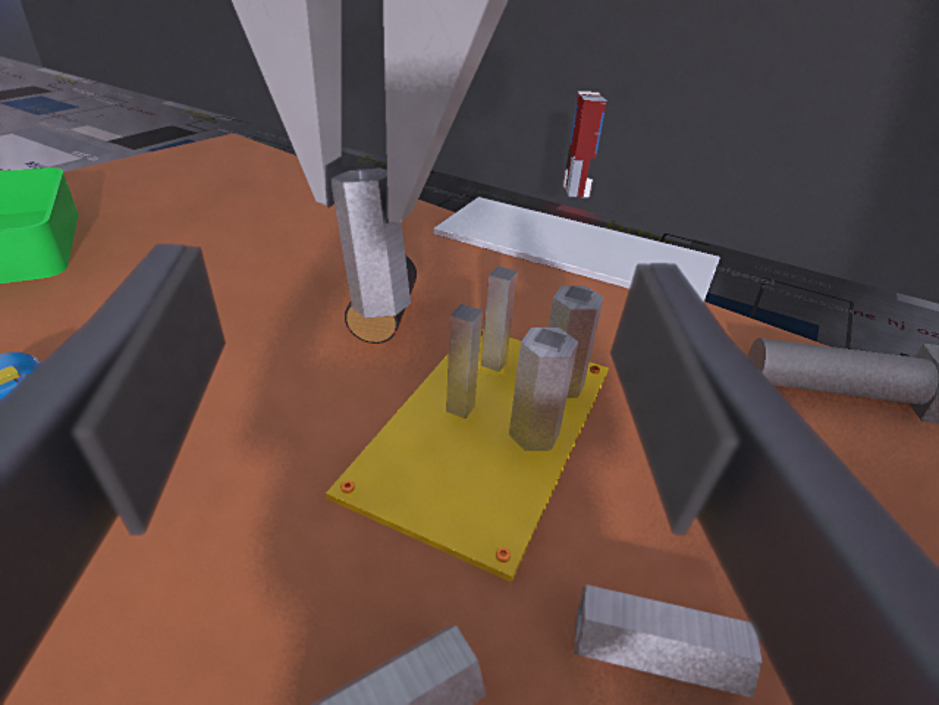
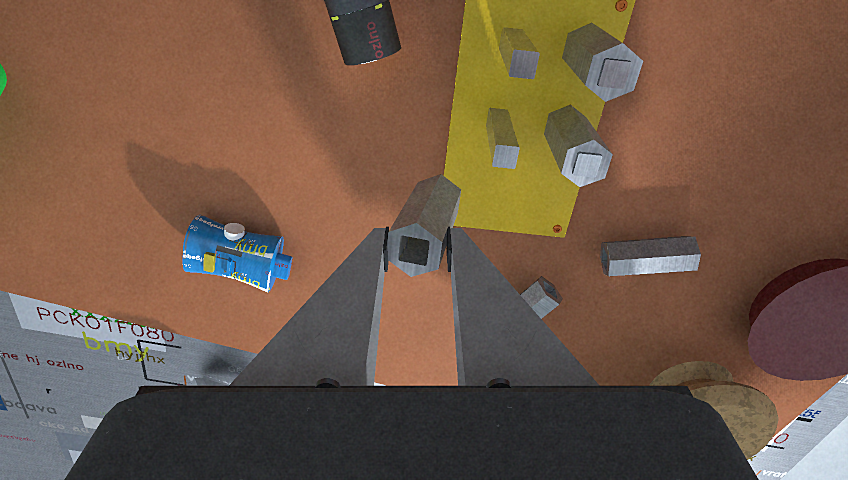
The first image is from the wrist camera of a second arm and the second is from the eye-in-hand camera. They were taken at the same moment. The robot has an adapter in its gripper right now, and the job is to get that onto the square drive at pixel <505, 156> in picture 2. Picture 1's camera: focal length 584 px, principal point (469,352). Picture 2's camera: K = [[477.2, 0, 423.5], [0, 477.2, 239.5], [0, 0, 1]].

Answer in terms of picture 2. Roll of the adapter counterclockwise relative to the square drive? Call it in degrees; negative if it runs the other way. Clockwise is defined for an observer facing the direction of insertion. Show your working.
Across its leading end, its midline runs from (416,193) to (459,200)
Matched to the square drive, that would run from (416,193) to (459,200)
So it's rolled about 0°
Final answer: 0
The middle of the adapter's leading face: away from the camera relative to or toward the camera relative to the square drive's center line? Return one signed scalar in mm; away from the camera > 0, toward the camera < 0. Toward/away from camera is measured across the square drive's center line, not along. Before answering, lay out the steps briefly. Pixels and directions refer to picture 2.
Picture 2: leading end at (438,197), square drive at (505,156)
Picture 1: leading end at (381,306), square drive at (466,312)
Let g be the gap along the axis, d the offset away from picture 2's camera, and s the offset to the right in picture 2
s ≈ -28.4 mm
In picture 2 it looks 9.2 mm out along the axis: 0.4 g + 0.9 d + 0.16 s = 9.2
In picture 1 it looks 0.4 mm out along the axis: 0.85 g - 0.52 d - 0.11 s = 0.4
Solving: g = 4.8 mm, d = 13.1 mm
Final answer: +13.1
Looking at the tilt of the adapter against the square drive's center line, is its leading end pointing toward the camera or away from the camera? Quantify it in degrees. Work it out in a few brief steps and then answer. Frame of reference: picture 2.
Leading end at (438,197)
30 mm back along its center line: (423,229)
If it were straight, that would be at (435,235)
The difference has a component of 6.7 px toward the camera
At about 2.37 px/mm, that's 6.7 / 2.37 = 2.8 mm
Its back end leans asin(2.8 / 30) = 5° that way, so its leading end points away from the camera
Final answer: away, 5°
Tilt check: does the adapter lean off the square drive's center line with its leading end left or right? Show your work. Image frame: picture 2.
Leading end at (438,197)
30 mm back along its center line: (423,229)
If it were straight, that would be at (435,235)
The difference has a component of 11.5 px left
At about 2.76 px/mm, that's 11.5 / 2.76 = 4.2 mm
Its back end leans asin(4.2 / 30) = 8° that way, so its leading end points right
Final answer: right
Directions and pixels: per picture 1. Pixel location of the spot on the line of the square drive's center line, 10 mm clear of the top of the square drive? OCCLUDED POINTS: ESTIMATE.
(468,289)
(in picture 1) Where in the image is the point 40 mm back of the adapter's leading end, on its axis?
(365,194)
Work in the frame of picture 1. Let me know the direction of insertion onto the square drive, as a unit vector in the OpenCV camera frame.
[-0.06, 0.81, 0.59]
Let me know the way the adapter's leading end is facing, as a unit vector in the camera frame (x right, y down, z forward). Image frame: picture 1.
[0.06, 0.87, 0.49]
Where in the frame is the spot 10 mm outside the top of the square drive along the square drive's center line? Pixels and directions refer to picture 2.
(508,167)
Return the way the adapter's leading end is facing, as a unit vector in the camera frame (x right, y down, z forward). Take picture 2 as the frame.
[0.20, -0.46, 0.86]
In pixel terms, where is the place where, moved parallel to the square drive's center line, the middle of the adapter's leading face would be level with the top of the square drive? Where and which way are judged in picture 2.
(438,191)
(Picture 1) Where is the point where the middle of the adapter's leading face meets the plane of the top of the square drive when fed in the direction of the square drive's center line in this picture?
(382,317)
